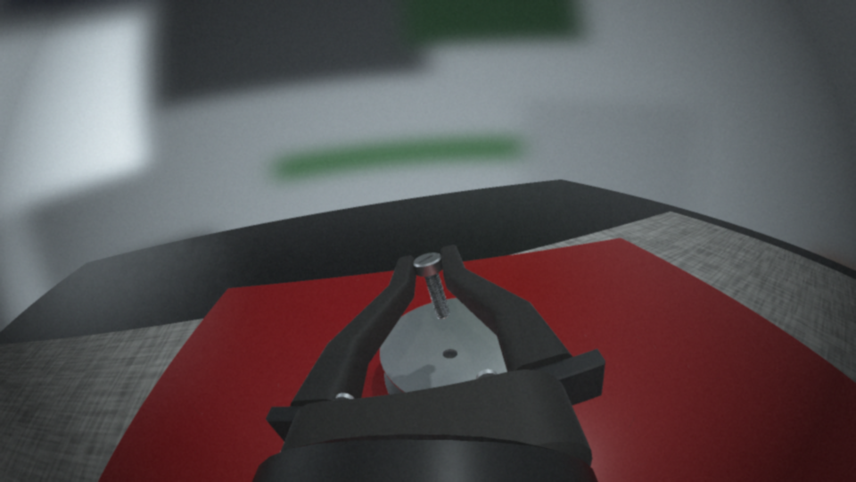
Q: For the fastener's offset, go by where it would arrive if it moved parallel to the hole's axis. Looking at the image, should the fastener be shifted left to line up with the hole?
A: No
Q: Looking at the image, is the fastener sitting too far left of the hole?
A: Yes
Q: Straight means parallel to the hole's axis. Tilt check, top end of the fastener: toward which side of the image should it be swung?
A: Right
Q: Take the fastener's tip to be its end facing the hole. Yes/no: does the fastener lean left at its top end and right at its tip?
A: yes
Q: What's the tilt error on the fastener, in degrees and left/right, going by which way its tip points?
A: 11° right
